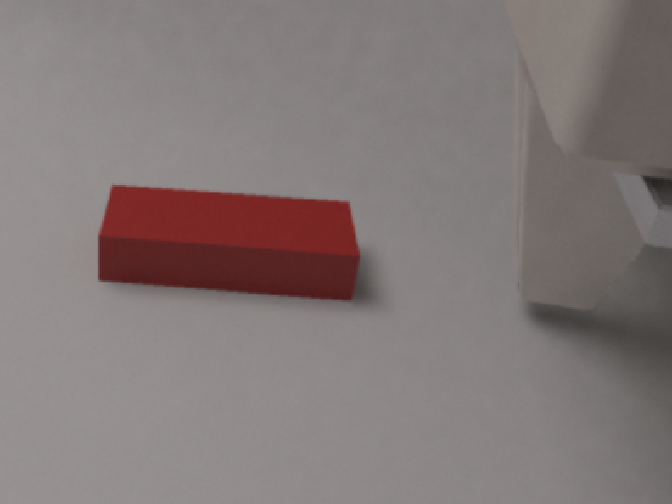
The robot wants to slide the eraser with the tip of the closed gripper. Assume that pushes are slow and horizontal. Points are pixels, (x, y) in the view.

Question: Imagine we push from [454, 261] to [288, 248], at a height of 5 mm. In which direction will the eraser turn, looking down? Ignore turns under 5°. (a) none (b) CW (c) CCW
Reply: a
